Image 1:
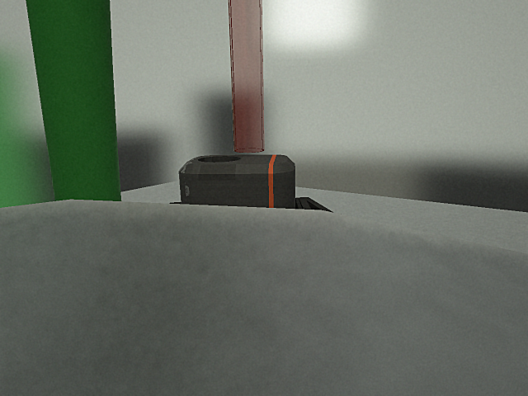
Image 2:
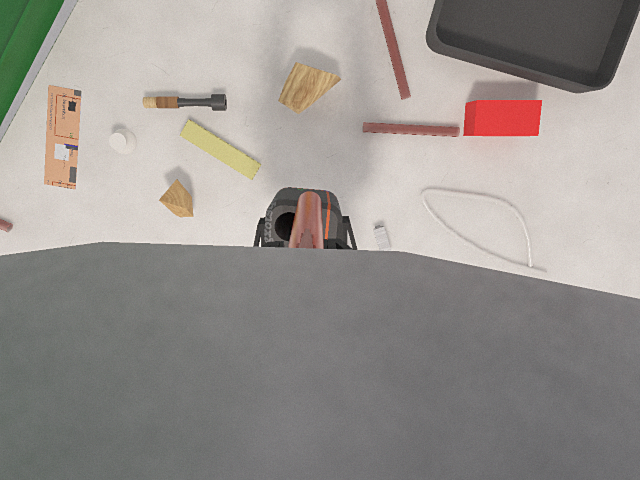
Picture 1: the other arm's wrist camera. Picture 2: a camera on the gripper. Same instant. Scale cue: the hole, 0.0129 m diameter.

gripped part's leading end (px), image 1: [249, 150]
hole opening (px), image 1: [219, 159]
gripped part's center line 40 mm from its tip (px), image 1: [245, 17]
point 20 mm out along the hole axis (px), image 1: [215, 90]
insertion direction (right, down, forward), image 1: [0.02, 0.97, 0.24]
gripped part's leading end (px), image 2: [309, 203]
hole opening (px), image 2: [289, 226]
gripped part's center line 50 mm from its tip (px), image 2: [307, 234]
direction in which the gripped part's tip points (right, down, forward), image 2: [-0.01, -0.27, 0.96]
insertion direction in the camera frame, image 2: [0.00, -0.25, 0.97]
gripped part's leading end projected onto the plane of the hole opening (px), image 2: [309, 202]
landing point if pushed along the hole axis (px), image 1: [249, 153]
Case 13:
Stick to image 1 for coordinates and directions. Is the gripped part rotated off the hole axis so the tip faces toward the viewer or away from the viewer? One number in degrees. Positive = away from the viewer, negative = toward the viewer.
2
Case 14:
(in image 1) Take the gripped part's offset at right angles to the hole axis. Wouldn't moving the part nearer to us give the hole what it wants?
Yes
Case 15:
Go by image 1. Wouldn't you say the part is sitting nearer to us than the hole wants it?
No
